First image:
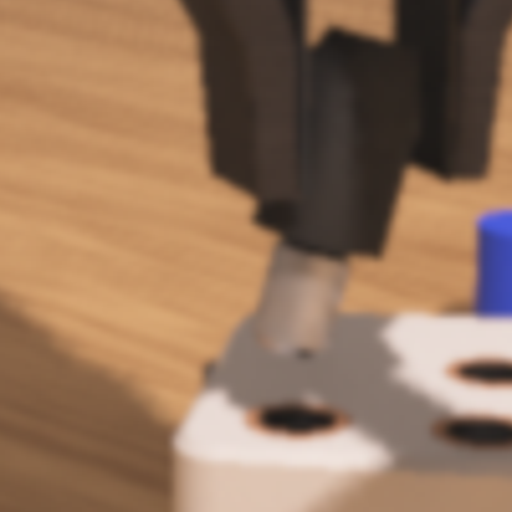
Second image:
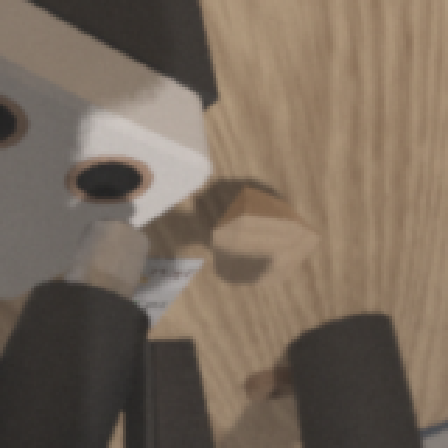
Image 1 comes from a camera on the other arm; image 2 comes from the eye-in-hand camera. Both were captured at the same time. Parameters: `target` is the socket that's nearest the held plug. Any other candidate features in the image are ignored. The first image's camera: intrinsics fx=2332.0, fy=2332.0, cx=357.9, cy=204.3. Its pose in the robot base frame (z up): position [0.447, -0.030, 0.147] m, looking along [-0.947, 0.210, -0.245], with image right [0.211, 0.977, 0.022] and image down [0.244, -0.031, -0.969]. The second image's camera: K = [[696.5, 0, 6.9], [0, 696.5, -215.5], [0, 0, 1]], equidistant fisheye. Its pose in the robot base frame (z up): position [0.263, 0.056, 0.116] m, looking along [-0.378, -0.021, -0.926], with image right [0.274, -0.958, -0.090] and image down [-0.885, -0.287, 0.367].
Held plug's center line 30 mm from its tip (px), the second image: (47, 412)
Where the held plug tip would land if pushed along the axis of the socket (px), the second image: (118, 182)
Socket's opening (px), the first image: (297, 420)
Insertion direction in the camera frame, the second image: [0.09, -0.37, 0.93]
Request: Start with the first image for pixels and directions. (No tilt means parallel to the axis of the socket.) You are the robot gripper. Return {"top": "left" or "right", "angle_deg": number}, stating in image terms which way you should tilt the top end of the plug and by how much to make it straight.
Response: {"top": "left", "angle_deg": 14.3}
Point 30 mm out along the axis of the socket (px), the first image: (301, 184)
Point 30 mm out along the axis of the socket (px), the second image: (110, 357)
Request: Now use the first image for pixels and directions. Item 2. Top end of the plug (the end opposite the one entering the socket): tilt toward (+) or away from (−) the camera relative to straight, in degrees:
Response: -8.9°
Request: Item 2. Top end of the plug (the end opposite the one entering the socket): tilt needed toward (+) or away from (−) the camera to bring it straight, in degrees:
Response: 8.9°
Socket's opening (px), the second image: (109, 180)
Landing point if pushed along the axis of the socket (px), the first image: (285, 421)
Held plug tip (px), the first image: (286, 350)
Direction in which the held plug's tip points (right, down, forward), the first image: [-0.26, 0.96, 0.08]
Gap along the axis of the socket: 9 mm
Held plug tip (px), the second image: (119, 231)
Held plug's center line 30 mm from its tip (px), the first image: (351, 113)
